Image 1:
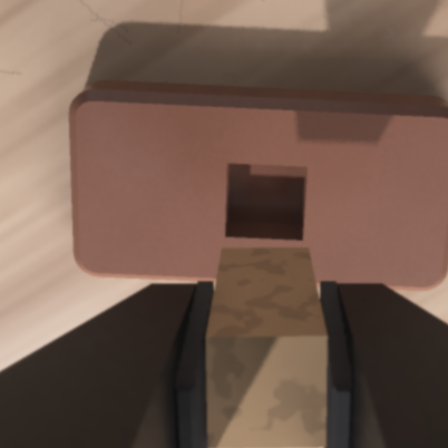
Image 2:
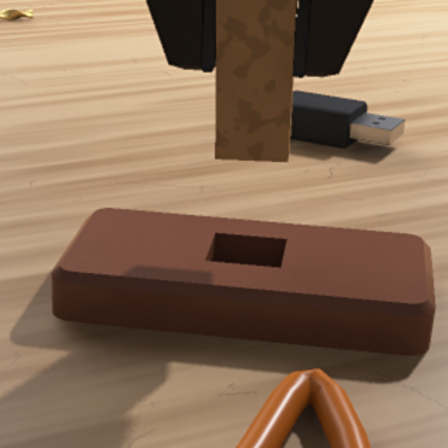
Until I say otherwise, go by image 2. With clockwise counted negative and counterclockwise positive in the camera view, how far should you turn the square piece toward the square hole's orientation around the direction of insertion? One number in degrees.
-3°

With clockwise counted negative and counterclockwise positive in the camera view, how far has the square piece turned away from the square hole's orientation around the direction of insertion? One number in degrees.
+3°

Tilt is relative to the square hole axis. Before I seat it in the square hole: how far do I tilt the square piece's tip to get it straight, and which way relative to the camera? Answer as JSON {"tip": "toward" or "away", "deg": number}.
{"tip": "toward", "deg": 7}

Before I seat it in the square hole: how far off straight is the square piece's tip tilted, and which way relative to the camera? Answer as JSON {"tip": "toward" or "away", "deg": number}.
{"tip": "away", "deg": 7}

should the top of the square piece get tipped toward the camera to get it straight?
no

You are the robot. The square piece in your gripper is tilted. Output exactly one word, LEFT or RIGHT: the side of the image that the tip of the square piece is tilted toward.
RIGHT

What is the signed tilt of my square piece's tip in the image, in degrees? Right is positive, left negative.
2°

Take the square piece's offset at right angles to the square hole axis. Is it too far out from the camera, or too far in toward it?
Too far out from the camera, 7.2 mm.

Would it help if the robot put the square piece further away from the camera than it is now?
No

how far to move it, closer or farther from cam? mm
closer, 7.2 mm
